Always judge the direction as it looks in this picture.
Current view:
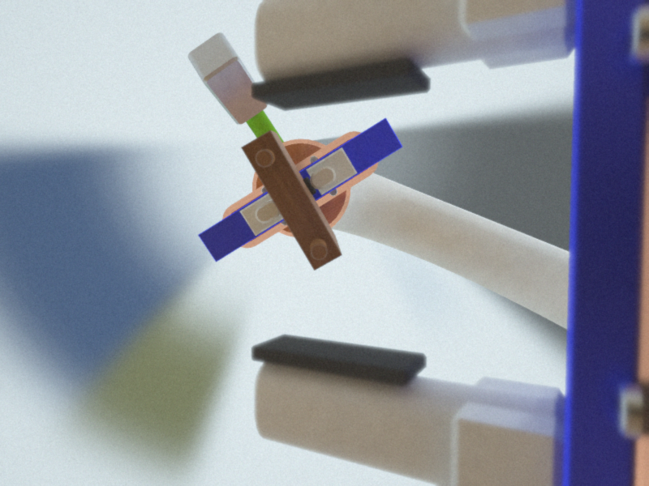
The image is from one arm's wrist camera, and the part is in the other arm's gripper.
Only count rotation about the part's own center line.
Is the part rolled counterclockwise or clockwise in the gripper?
clockwise
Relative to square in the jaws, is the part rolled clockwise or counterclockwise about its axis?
clockwise
